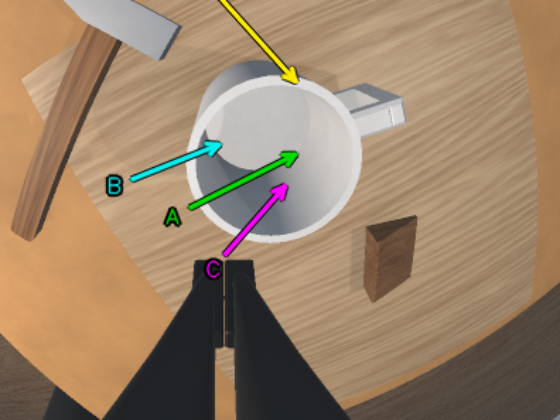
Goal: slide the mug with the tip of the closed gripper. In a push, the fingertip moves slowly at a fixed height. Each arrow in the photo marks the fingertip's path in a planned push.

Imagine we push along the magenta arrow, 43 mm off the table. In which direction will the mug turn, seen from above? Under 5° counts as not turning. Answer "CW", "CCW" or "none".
CCW
